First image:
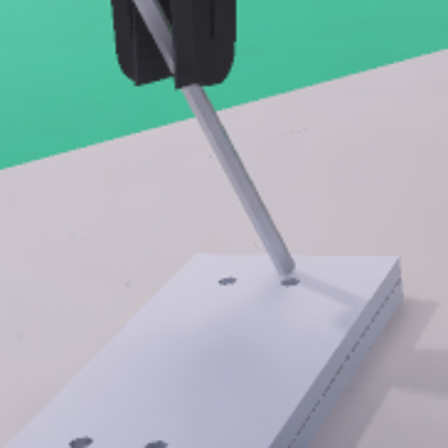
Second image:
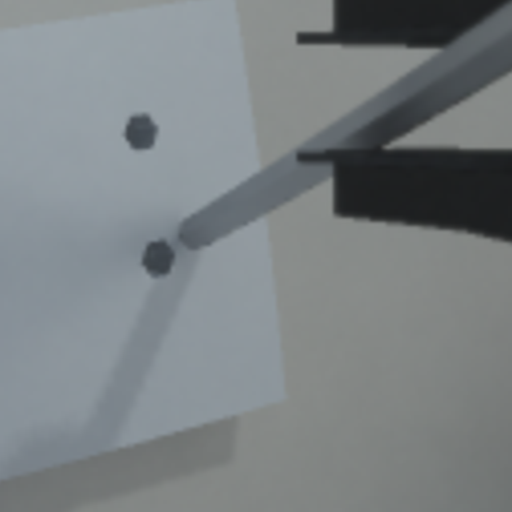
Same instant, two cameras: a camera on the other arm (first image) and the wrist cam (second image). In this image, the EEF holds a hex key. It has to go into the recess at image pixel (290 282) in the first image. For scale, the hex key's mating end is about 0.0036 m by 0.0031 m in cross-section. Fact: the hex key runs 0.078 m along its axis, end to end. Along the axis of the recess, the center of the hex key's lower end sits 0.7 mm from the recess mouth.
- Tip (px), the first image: [287, 270]
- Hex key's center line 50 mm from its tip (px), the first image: [164, 36]
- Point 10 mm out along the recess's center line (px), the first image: [283, 230]
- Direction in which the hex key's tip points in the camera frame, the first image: [0.41, 0.81, 0.43]
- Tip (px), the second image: [194, 233]
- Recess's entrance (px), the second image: [158, 259]
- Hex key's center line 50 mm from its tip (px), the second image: [417, 97]
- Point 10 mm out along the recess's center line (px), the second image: [215, 265]
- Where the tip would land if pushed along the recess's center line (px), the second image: [190, 233]
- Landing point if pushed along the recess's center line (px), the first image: [288, 273]
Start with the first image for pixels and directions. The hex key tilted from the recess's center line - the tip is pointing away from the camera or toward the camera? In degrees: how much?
Away, 6.3°
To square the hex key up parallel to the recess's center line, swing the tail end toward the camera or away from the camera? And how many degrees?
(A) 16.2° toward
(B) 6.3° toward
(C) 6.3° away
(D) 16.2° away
C
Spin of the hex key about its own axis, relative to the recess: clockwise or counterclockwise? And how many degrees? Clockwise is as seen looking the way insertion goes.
Can't tell exactly from this view: somewhere between 7.0° clockwise and 21.0° counterclockwise. I'd look again from closer, or from another side.
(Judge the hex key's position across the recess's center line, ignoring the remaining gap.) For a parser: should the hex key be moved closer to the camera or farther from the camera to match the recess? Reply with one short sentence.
It should be moved closer to the camera.
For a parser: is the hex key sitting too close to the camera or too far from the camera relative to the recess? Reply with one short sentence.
It is too far from the camera.
